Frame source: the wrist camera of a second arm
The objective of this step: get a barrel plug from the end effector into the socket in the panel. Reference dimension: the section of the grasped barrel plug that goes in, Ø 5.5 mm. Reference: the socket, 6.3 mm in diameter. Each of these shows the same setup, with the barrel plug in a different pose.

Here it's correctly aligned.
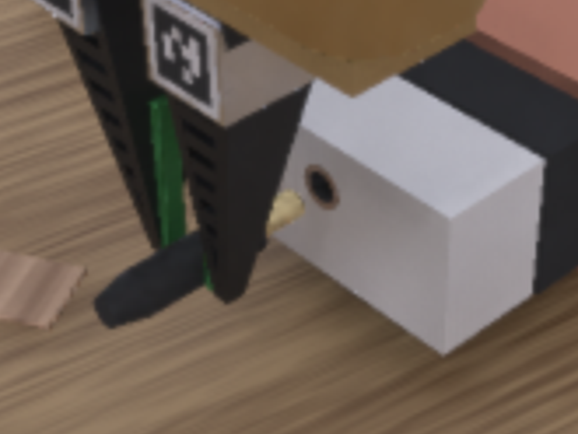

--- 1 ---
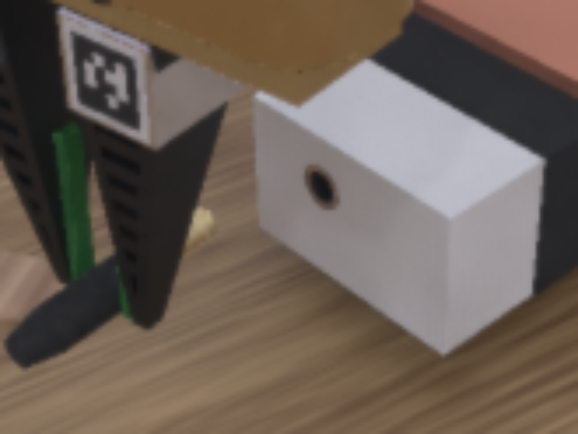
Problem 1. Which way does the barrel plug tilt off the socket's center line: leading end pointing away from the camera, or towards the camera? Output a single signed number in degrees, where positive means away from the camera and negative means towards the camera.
-2.1
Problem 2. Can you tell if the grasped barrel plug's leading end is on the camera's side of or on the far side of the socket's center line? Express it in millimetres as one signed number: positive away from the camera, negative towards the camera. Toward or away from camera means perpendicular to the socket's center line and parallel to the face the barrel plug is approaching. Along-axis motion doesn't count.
+5.1
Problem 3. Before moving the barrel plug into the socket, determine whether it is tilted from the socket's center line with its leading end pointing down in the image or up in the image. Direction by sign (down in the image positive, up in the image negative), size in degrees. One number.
-5.1
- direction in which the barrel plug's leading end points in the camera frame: [0.72, -0.51, 0.48]
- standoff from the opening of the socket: 20.4 mm

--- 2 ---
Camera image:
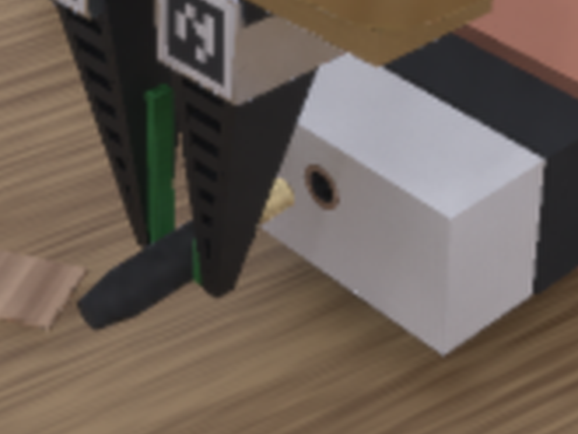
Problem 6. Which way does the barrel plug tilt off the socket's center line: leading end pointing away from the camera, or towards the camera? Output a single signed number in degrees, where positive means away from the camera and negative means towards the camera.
-7.3
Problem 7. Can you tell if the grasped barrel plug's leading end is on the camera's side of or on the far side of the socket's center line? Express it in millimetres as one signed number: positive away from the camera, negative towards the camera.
-2.8
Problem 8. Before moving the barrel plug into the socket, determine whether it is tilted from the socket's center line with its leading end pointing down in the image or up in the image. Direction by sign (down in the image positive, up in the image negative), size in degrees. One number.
-2.1
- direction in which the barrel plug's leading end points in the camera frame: [0.78, -0.49, 0.40]
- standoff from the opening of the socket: 8.0 mm

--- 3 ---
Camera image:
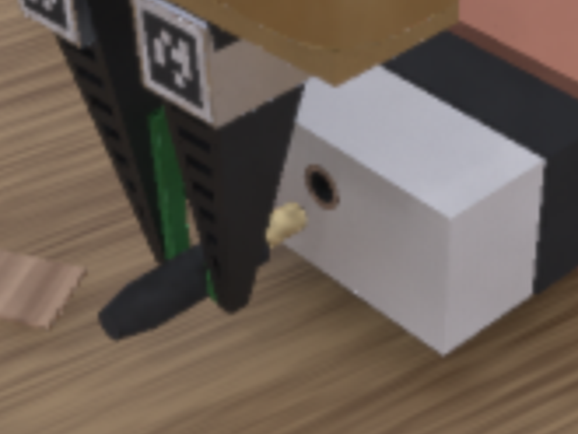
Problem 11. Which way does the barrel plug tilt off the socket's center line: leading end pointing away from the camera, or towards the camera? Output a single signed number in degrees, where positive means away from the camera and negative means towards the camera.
0.0
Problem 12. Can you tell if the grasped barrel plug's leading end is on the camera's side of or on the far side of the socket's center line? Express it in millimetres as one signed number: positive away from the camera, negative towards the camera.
+2.3
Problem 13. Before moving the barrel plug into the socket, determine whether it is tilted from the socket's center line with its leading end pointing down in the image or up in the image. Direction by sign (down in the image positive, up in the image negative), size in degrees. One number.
0.0
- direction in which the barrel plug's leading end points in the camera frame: [0.75, -0.43, 0.51]
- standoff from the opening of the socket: 5.3 mm

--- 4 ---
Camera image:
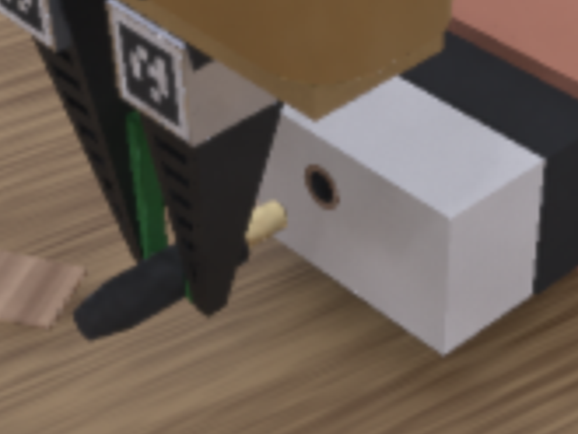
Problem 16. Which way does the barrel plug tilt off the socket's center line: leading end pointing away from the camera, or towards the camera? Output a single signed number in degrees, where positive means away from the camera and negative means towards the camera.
-0.4
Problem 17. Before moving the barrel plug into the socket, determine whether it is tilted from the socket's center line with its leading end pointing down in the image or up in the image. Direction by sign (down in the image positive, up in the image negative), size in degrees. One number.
+0.3
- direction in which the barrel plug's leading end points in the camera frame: [0.75, -0.42, 0.50]
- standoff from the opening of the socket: 10.0 mm

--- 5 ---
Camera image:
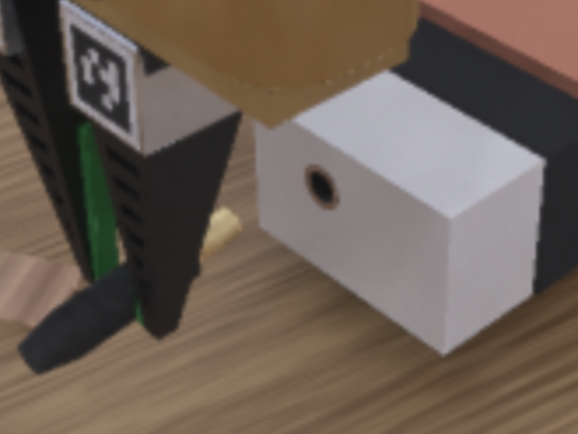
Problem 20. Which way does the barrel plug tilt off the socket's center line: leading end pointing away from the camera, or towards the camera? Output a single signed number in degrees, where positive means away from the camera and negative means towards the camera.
-4.2
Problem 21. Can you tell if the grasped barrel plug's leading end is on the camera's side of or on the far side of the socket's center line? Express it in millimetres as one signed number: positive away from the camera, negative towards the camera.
-6.4
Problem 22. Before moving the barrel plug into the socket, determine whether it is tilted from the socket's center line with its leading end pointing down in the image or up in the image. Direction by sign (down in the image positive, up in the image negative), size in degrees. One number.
-4.3
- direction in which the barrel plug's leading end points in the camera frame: [0.74, -0.51, 0.44]
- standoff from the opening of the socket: 22.4 mm
